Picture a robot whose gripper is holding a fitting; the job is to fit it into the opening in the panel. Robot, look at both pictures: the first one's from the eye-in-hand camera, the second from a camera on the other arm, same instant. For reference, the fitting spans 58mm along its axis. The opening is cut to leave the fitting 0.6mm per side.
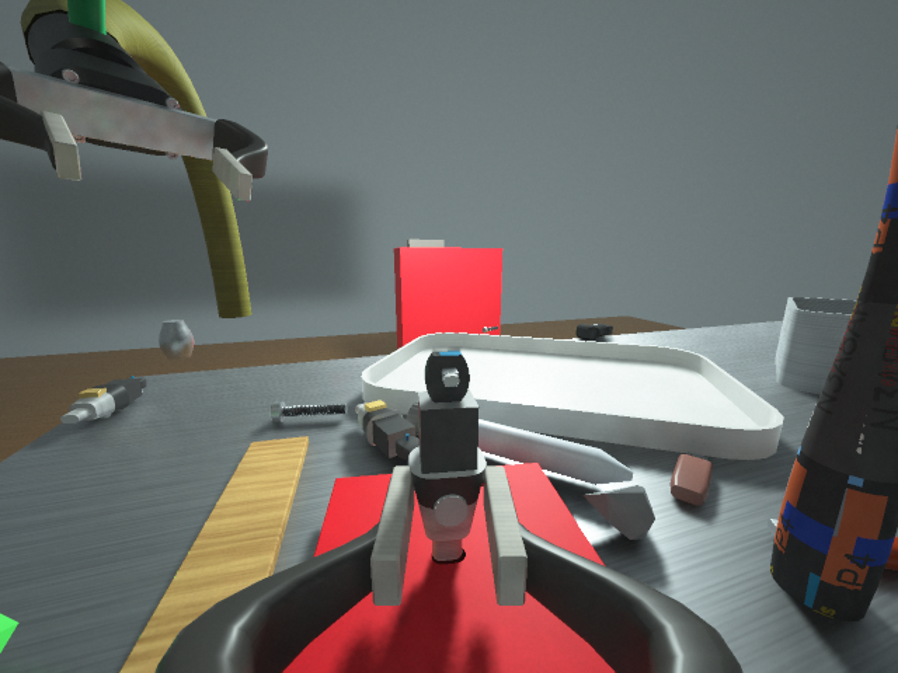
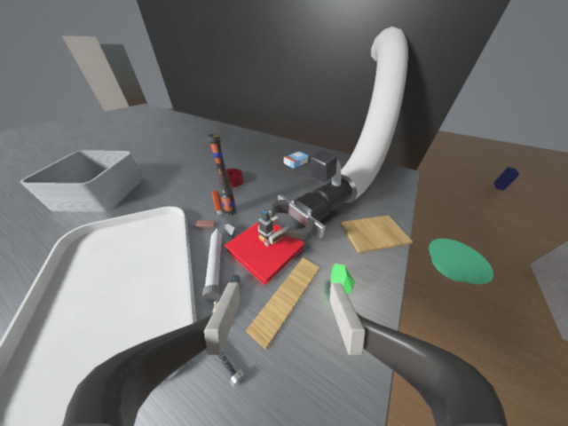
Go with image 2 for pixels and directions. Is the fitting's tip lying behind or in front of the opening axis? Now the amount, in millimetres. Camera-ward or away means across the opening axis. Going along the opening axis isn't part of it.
0 mm
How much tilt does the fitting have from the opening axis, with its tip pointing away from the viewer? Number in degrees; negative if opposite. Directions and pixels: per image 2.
0
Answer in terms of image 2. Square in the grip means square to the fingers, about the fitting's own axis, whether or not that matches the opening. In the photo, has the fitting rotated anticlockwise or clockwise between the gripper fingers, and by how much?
It has rotated 7° anticlockwise between the fingers.
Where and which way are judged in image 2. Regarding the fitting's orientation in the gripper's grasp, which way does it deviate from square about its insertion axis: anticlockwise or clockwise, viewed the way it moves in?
Anticlockwise
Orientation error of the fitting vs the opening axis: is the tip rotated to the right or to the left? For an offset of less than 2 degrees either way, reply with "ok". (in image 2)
ok
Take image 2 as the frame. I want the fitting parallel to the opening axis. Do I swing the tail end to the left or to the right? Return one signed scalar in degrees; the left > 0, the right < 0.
0
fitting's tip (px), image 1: (447, 553)
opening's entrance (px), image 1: (448, 554)
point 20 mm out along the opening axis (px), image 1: (448, 492)
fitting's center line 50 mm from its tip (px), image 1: (446, 385)
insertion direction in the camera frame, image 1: [0.00, 0.97, 0.23]
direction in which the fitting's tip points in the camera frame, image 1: [0.00, 0.97, 0.23]
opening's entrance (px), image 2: (267, 243)
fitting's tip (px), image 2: (267, 244)
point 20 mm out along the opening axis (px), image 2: (266, 234)
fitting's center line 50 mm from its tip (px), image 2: (265, 218)
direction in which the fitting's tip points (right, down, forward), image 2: [-0.02, 0.74, 0.68]
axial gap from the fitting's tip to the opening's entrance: 0 mm
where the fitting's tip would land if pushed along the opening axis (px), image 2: (267, 244)
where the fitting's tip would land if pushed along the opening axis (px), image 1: (447, 553)
